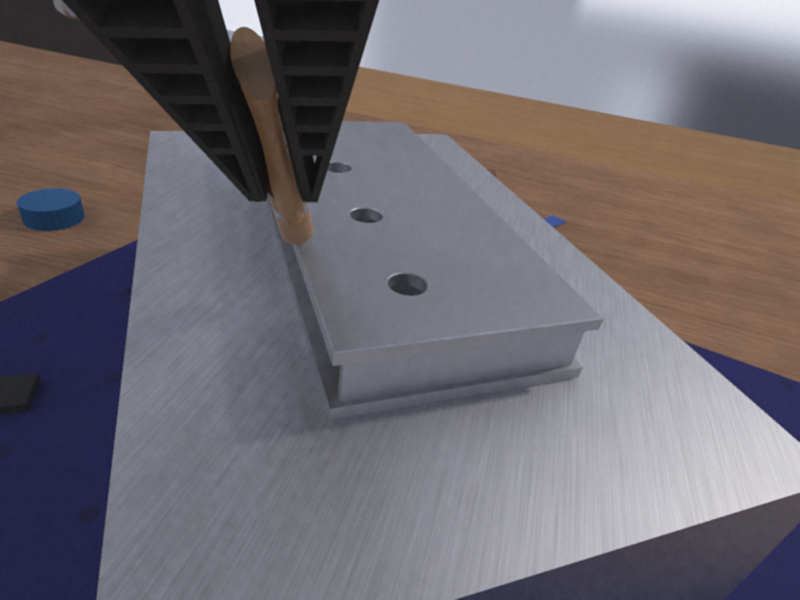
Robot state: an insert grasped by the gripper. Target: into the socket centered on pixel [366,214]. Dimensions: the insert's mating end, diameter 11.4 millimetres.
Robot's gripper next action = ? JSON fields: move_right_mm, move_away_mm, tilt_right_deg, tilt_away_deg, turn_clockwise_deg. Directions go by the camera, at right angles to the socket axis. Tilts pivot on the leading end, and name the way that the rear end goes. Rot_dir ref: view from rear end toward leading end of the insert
{"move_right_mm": 25.0, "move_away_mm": 23.4, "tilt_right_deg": 7, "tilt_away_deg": 26, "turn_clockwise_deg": 0}
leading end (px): (297, 231)
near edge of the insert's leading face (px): (297, 244)
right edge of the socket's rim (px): (382, 216)
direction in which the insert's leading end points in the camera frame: [-0.02, 0.47, 0.88]
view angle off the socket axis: 64 degrees
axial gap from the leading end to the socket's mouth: 3.0 mm
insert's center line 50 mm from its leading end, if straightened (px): (298, 81)
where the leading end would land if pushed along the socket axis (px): (297, 239)
